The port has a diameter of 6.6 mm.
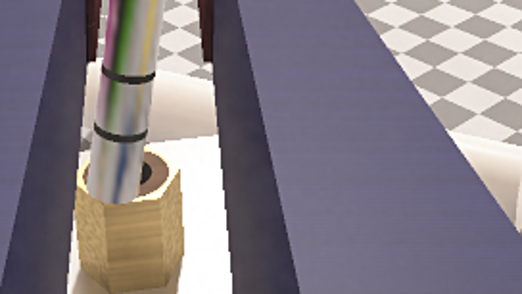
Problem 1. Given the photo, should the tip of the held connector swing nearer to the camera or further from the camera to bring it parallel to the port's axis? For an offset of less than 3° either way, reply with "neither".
further

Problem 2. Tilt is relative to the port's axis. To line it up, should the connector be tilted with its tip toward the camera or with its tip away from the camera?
Tilt it 4° with its tip away from the camera.

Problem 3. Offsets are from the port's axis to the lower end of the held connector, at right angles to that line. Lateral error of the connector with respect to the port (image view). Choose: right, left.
Left

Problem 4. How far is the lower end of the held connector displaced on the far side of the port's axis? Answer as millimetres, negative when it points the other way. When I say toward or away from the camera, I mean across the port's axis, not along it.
-7.2

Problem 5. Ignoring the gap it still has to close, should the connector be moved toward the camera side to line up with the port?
No

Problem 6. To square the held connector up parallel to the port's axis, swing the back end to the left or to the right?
left

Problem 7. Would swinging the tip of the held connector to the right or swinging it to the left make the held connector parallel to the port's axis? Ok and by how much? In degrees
right, 11°

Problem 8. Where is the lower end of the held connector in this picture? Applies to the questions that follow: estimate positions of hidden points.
(111, 196)

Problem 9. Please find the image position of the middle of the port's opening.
(126, 173)

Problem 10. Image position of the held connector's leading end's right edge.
(129, 198)

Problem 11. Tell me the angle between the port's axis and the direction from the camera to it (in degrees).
56°

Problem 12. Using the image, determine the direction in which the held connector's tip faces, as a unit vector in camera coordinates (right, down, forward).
[-0.13, 0.95, 0.28]

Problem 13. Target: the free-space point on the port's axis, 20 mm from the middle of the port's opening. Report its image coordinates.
(115, 32)

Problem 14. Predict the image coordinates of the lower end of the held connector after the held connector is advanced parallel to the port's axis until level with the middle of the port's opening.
(112, 209)
